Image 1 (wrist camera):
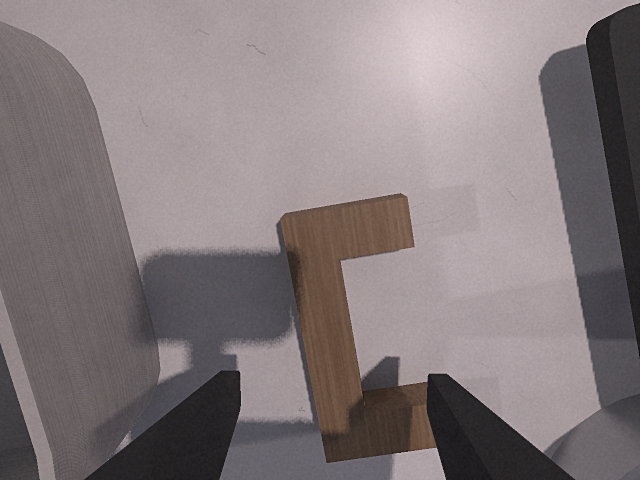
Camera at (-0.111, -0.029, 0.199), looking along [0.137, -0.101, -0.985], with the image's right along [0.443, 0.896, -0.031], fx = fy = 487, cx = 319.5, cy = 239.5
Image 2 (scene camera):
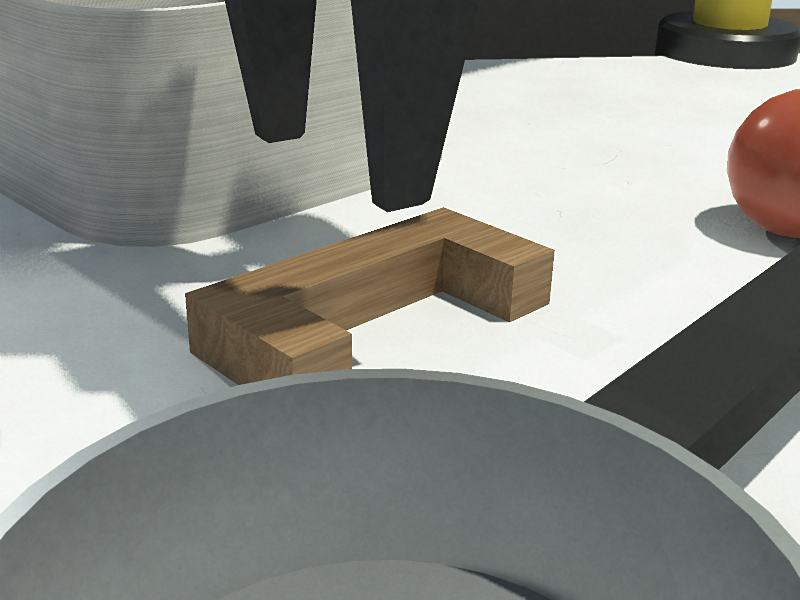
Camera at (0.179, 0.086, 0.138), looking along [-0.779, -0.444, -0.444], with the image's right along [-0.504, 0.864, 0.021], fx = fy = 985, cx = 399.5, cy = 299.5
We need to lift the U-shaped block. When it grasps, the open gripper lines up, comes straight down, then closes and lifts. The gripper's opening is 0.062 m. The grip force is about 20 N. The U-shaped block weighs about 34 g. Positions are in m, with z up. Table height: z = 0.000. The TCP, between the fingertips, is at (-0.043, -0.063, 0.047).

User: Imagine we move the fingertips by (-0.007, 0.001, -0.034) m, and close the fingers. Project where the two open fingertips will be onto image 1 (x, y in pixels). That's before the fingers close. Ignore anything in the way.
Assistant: (251, 333) and (406, 335)

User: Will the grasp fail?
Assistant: No

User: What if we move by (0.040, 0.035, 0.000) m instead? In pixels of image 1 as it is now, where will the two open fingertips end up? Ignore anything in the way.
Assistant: (387, 446) and (573, 450)
